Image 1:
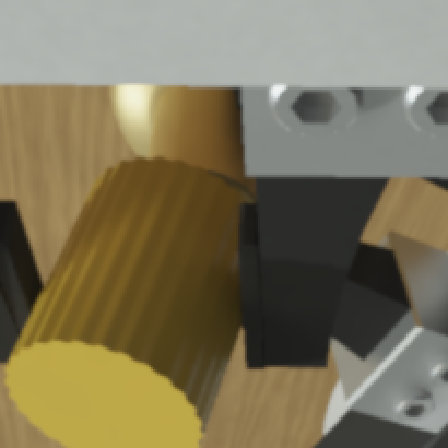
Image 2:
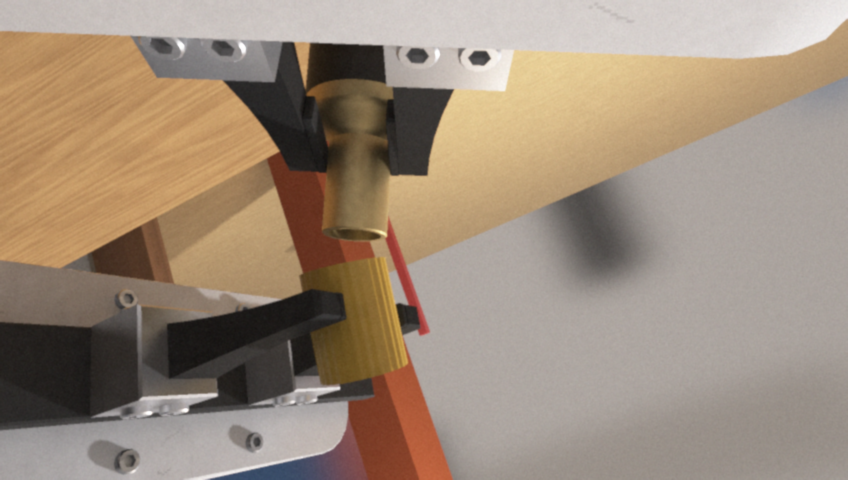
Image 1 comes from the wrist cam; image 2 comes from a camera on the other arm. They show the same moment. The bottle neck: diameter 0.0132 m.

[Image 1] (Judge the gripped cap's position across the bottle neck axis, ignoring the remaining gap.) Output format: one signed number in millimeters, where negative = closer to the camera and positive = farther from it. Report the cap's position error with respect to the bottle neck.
-3.7
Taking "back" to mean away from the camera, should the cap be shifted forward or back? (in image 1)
back
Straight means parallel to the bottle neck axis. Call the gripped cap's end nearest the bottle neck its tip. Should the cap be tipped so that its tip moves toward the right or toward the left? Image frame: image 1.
Its tip should move toward the left.
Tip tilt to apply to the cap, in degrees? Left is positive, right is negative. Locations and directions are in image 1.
+11°
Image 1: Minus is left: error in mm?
-2.3 mm
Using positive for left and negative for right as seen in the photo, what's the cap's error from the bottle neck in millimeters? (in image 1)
+2.3 mm
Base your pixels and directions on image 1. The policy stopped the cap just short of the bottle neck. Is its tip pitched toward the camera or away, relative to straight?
Its tip is pitched toward the camera.
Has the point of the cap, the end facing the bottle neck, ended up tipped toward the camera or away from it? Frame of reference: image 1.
Toward the camera
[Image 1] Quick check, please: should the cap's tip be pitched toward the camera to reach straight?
No
